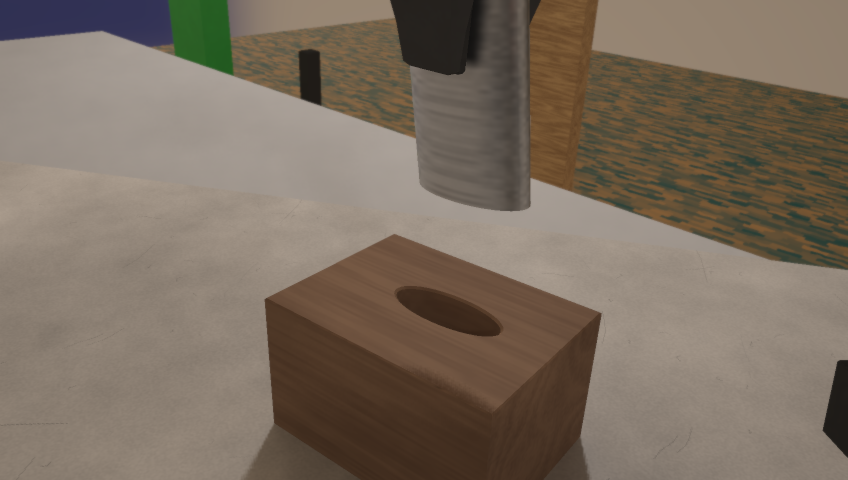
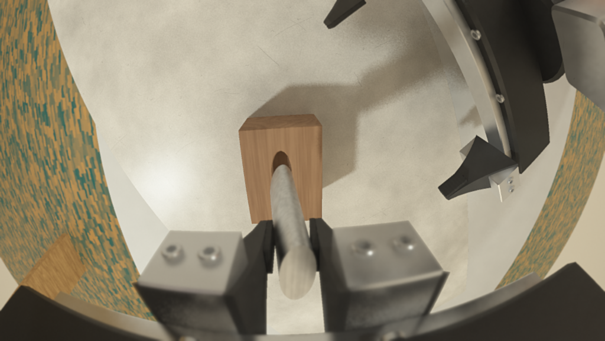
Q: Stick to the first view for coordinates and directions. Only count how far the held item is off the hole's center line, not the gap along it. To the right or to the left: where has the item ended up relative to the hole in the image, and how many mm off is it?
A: To the right, 3.6 mm
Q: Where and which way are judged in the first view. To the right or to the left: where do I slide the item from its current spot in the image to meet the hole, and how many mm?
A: To the left, 3.6 mm
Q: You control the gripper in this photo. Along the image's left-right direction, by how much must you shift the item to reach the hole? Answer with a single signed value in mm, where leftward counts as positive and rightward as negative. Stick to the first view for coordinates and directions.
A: +3.6 mm
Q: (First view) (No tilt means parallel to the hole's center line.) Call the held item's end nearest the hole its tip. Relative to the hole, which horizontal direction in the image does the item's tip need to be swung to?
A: Left
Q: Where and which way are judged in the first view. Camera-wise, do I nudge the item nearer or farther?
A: farther
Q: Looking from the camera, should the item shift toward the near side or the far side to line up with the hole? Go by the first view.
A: Far side
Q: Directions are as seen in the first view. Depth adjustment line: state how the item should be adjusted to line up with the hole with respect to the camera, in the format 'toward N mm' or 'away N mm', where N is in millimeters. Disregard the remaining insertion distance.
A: away 2.6 mm
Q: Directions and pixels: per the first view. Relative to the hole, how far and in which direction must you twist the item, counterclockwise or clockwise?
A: Twist it 5° counterclockwise.
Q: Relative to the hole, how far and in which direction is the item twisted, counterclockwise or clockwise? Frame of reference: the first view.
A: It's twisted 5° clockwise.
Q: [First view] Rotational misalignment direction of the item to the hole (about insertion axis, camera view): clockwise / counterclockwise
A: clockwise
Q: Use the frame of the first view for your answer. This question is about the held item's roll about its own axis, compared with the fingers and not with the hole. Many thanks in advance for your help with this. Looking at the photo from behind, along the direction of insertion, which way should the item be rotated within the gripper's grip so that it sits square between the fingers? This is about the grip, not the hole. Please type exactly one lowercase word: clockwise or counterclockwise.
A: counterclockwise
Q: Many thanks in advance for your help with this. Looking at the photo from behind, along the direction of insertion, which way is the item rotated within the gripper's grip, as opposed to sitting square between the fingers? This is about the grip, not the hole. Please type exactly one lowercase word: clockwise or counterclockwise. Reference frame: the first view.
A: clockwise
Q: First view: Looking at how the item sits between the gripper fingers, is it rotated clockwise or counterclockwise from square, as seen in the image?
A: Clockwise
